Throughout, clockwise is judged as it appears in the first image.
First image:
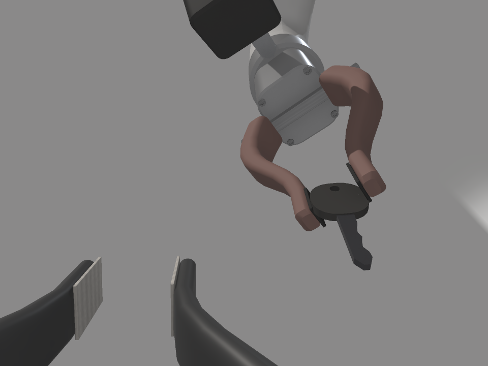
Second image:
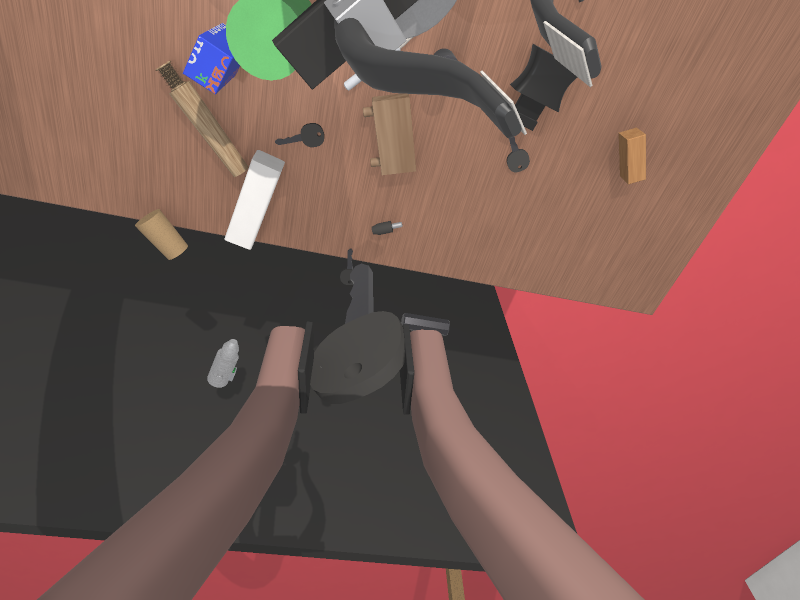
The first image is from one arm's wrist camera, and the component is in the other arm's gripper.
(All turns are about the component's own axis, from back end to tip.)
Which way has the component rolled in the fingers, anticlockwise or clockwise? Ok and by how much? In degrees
clockwise, 31°
